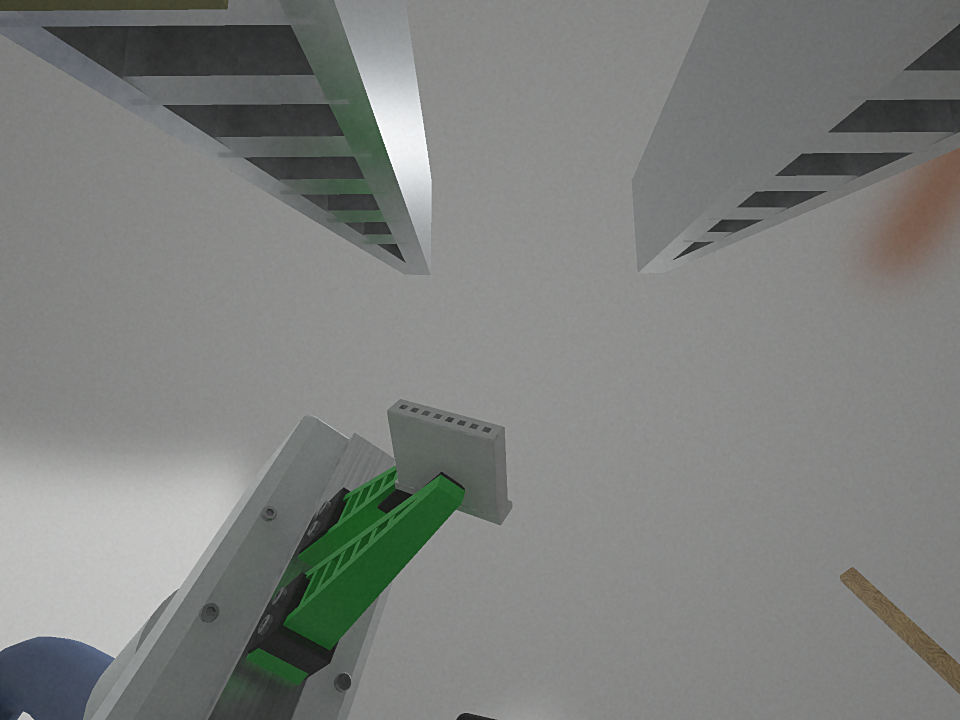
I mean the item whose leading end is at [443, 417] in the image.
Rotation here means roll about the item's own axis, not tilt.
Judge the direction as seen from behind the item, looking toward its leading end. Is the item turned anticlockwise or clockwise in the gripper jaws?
Anticlockwise

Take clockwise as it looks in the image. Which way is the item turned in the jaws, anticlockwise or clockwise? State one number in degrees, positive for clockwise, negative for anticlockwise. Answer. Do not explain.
18
